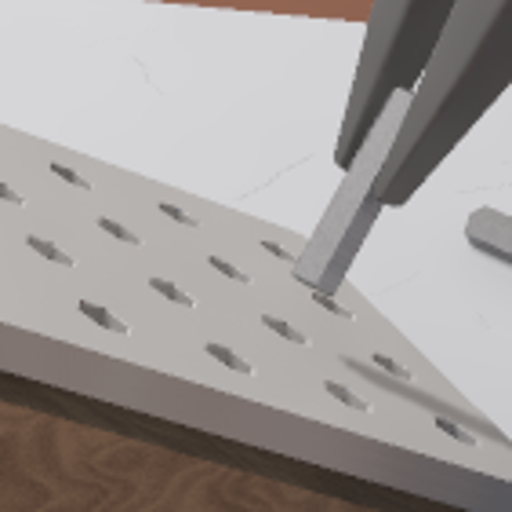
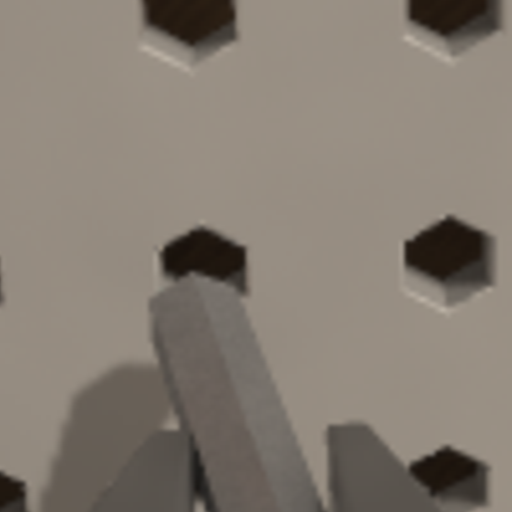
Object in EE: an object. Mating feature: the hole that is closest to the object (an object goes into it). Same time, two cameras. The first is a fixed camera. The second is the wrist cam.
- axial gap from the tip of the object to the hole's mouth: 9 mm
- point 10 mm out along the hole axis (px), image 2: [200, 321]
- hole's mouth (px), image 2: [202, 274]
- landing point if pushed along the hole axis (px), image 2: [194, 269]
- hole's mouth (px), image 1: [286, 330]
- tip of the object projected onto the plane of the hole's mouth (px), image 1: [286, 331]
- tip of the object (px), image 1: [310, 287]
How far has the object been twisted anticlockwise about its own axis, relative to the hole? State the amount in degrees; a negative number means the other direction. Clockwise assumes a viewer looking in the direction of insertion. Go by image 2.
0
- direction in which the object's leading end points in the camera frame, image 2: [-0.25, -0.60, 0.76]
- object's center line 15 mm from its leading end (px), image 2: [229, 412]
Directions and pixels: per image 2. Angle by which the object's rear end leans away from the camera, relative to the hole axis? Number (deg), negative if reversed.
8
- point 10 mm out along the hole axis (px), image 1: [314, 279]
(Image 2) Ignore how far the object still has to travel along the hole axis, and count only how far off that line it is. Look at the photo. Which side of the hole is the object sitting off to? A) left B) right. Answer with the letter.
A
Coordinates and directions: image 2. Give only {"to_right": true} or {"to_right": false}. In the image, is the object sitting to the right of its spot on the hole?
{"to_right": false}
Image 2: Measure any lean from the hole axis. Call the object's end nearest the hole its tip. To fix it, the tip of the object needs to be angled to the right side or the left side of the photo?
It needs to be angled to the right side.
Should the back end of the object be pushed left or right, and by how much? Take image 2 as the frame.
Left, 13°
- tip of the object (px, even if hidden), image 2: [192, 310]
